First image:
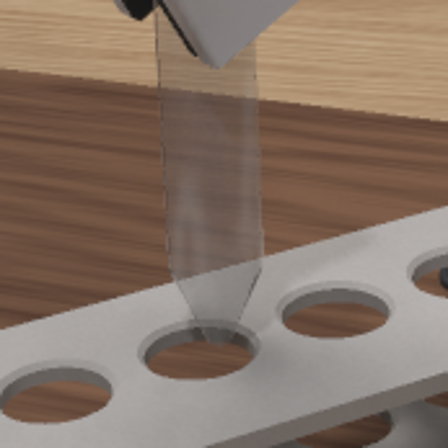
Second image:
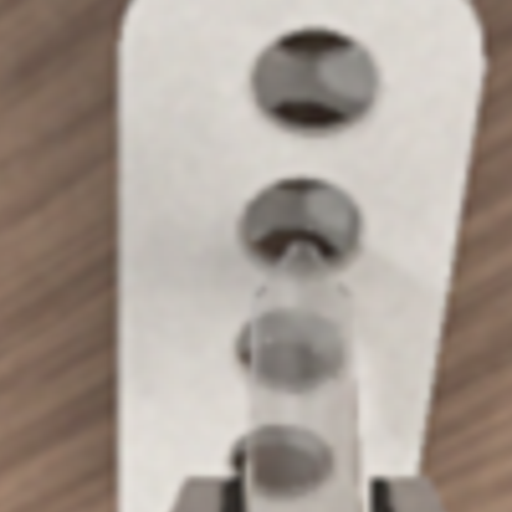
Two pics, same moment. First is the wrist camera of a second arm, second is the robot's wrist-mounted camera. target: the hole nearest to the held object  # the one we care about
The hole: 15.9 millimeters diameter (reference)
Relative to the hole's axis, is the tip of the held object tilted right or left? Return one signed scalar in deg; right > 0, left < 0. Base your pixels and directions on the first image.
-1.8

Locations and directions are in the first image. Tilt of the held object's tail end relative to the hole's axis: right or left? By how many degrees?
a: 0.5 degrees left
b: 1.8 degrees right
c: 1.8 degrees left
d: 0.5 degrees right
b

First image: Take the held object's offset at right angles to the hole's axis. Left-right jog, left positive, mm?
3 mm

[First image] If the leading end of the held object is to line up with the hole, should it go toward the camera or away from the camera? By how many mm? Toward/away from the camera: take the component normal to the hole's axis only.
Toward, 2 mm
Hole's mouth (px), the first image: (198, 348)
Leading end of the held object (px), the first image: (219, 340)
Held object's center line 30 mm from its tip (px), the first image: (210, 146)
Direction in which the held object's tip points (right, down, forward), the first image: [0.03, 0.86, 0.51]
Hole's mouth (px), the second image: (301, 230)
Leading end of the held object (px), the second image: (302, 252)
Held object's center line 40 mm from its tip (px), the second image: (303, 469)
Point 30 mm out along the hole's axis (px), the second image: (301, 379)
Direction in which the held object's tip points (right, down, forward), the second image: [-0.01, -0.68, 0.73]
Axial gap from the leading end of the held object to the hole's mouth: 0 mm
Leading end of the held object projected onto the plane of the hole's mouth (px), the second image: (302, 251)
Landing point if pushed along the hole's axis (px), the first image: (219, 341)

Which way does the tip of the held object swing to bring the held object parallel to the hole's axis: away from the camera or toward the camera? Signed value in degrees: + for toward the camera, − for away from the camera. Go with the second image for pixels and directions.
-2.2

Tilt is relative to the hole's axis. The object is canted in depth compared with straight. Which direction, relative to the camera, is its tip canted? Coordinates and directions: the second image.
Toward the camera
